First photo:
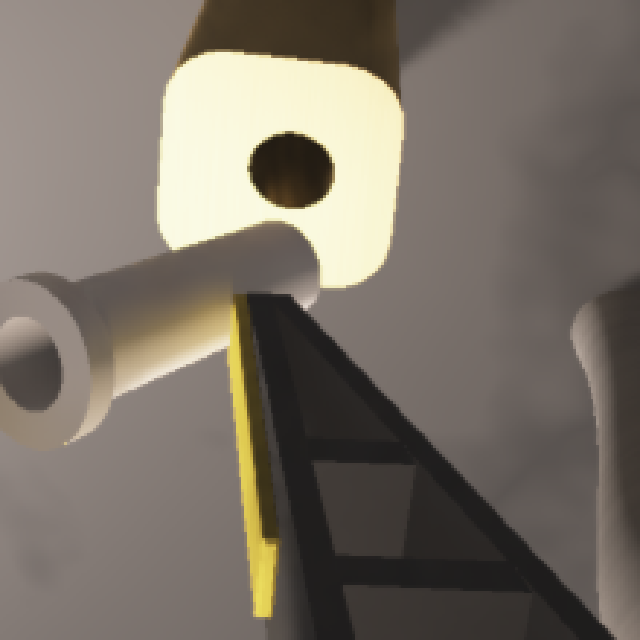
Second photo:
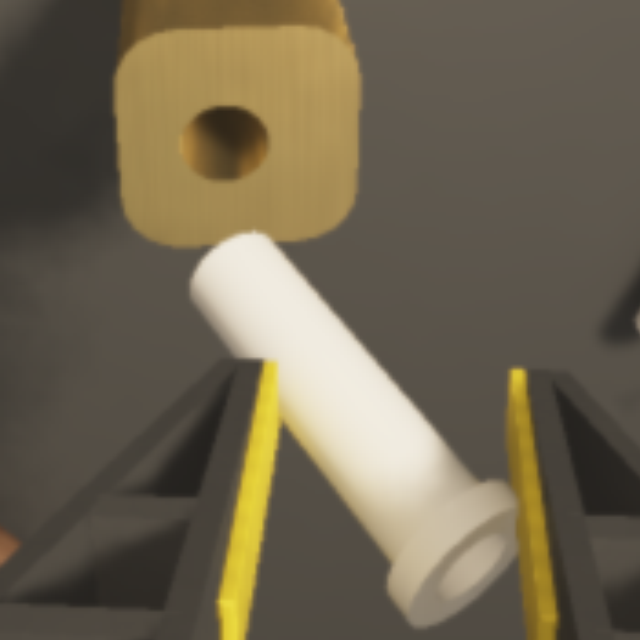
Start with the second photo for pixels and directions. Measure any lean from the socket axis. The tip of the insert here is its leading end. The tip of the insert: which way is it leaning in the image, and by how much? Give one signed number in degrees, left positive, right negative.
28°

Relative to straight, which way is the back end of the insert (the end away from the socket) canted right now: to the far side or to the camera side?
Far side

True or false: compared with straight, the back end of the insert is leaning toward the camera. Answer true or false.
false

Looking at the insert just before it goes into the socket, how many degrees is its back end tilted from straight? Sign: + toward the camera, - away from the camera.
-14°
